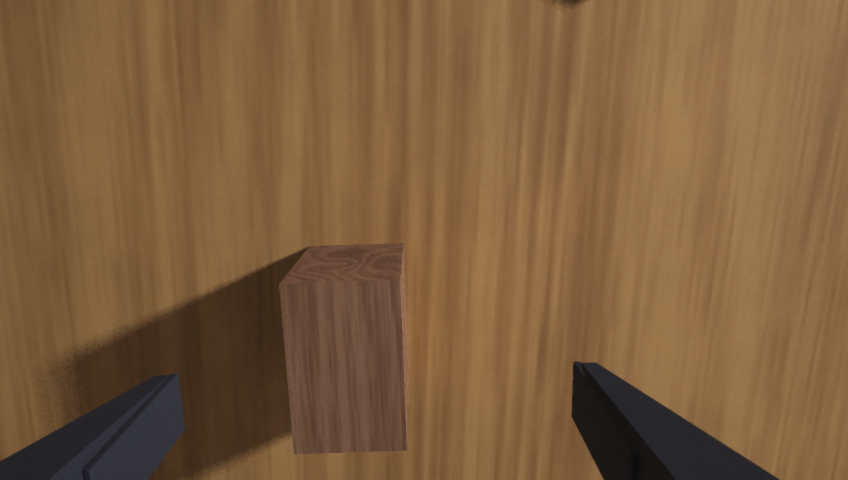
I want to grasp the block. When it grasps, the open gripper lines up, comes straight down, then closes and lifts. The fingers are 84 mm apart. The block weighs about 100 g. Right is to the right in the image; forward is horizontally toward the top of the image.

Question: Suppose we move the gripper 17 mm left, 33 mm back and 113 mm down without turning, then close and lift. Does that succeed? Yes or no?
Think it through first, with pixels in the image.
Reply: Open fingertips: (255, 340) and (455, 334)
Their height above the table: 26 mm
Way in: clear.
The fingers overlap it by 33 mm from their tips.
Width at the pads: 42 mm
Once gripped, the pads press on it head-on.
Weight: about 100 g
Center of mass: (353, 339), 1 mm horizontally from the middle of where it's gripped
The pads can hold that.
Answer: Yes

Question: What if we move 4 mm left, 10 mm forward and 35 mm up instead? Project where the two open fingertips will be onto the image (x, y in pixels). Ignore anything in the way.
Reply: (59, 455) and (610, 438)

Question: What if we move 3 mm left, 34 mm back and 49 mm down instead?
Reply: (244, 424) and (513, 416)

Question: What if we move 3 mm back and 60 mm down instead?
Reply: (258, 316) and (521, 309)

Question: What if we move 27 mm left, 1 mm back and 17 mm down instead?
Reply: (97, 371) and (441, 360)
